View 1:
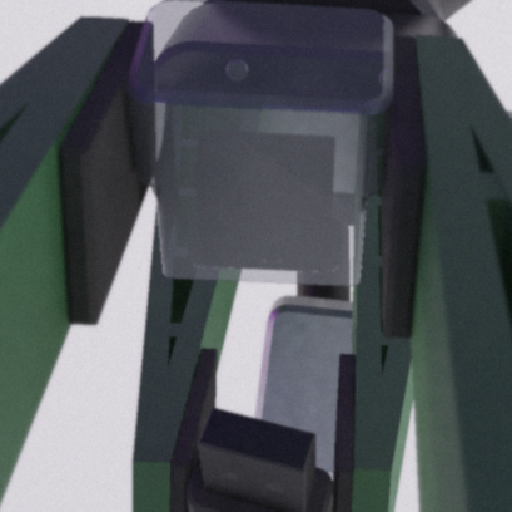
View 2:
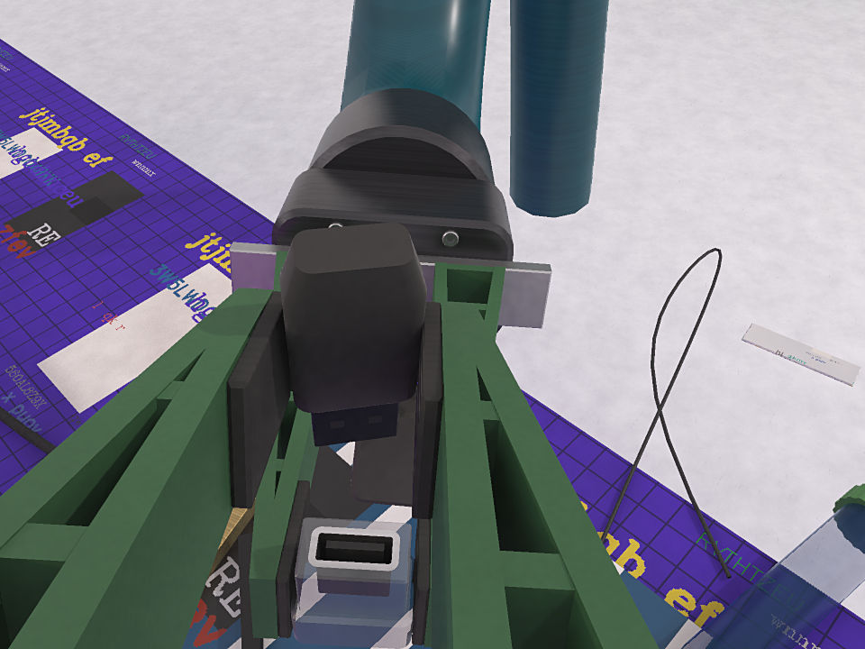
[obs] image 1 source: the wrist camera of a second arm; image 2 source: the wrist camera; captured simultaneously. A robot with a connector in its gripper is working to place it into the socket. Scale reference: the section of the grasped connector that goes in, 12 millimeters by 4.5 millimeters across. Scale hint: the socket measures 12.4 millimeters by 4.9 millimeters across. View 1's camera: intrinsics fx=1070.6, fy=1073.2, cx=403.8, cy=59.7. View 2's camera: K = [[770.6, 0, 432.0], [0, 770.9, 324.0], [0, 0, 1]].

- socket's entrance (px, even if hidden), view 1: [266, 240]
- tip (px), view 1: [257, 438]
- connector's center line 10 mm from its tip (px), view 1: [259, 478]
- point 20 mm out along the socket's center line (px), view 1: [267, 364]
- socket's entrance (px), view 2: [354, 548]
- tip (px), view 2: [354, 428]
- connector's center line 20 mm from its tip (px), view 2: [353, 348]
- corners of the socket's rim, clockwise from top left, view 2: [318, 532], [393, 537], [391, 564], [314, 560]
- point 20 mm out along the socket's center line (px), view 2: [354, 481]
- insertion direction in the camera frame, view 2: [-0.07, 0.69, 0.72]
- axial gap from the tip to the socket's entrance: 24.6 mm
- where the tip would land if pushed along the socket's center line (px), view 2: [355, 515]
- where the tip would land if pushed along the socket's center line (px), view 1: [254, 290]
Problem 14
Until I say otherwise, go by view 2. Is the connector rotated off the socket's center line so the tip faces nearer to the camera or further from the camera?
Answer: further
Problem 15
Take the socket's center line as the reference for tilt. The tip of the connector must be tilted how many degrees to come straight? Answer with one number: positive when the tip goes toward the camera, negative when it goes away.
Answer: +5.7°
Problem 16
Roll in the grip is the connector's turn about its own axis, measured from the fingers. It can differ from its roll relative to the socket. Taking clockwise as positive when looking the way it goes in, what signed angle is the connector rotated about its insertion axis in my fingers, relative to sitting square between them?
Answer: -13.3°
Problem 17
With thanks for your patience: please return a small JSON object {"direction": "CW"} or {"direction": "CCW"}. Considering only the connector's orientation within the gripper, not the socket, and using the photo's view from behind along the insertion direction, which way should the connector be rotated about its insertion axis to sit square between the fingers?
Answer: {"direction": "CW"}
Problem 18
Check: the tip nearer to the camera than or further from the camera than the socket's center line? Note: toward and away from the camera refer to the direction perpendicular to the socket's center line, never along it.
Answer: further
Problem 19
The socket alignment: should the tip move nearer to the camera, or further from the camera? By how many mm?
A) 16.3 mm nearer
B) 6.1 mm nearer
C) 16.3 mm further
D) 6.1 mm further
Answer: B
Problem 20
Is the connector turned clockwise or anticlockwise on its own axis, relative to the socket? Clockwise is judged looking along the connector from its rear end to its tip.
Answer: anticlockwise
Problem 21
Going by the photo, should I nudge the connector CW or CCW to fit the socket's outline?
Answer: Nudge it 13.4° CW.
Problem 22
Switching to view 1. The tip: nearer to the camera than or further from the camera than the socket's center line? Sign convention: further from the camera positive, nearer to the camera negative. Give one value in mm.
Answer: -6.0
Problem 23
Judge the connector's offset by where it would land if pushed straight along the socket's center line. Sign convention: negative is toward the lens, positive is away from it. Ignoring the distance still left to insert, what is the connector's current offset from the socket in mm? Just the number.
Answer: -6.0
